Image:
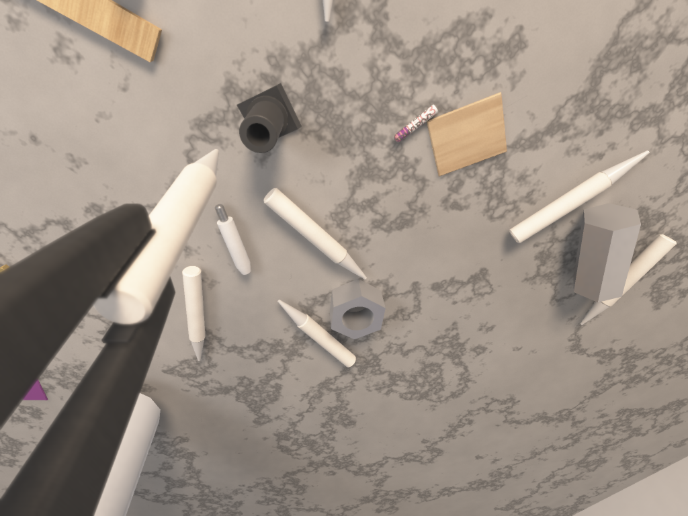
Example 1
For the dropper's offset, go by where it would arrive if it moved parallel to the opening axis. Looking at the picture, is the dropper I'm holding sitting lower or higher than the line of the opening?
higher
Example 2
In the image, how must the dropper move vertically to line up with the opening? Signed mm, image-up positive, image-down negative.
-3 mm
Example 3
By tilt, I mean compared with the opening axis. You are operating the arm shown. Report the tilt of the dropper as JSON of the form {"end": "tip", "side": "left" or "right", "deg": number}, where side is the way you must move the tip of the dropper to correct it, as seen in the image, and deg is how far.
{"end": "tip", "side": "right", "deg": 2.7}
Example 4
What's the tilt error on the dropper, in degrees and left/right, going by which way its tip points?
2.7° left
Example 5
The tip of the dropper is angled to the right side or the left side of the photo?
It is angled to the left side.
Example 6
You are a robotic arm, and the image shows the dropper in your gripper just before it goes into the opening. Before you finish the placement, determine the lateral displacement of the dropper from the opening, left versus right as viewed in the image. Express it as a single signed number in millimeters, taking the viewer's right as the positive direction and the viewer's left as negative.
-12 mm
